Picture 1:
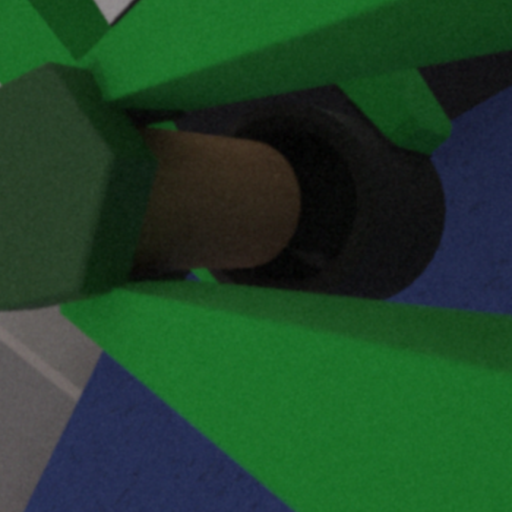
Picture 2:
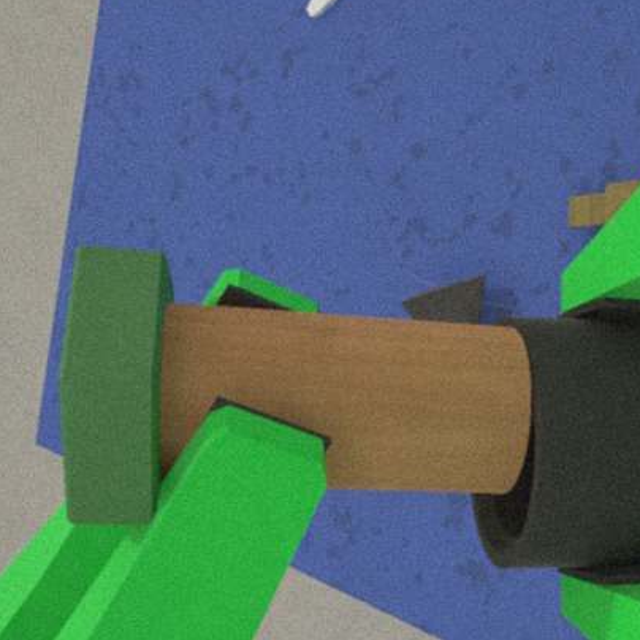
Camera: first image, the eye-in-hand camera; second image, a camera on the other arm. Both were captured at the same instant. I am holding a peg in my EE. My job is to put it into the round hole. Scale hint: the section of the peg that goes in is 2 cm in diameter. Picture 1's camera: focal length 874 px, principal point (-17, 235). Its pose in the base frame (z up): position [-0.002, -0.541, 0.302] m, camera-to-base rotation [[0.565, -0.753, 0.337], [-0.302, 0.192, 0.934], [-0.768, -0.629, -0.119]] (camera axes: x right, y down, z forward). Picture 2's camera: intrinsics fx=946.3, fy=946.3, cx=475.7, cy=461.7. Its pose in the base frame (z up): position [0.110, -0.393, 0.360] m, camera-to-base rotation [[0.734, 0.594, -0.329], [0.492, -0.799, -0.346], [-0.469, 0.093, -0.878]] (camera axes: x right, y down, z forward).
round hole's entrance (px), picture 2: (499, 442)
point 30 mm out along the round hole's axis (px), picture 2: (252, 441)
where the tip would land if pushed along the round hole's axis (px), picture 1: (243, 204)
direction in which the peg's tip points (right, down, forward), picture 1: [0.77, 0.01, 0.63]
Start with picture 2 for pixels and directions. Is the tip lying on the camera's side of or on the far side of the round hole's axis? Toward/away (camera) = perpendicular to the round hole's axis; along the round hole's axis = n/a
camera's side
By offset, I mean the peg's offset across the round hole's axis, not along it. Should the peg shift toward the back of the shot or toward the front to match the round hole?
Toward the back
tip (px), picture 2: (504, 410)
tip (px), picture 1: (242, 204)
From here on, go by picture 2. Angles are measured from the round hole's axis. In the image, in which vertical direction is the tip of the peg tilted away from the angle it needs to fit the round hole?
Down
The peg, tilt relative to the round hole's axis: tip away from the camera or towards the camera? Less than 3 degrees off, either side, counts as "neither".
neither
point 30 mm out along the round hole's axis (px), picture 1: (149, 192)
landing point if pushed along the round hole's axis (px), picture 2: (508, 410)
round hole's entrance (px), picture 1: (274, 205)
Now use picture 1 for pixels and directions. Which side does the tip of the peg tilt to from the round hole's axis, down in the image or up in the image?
up
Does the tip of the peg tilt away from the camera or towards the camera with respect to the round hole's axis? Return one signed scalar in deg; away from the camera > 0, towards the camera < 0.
-1
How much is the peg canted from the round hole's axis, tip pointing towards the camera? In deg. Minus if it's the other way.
1
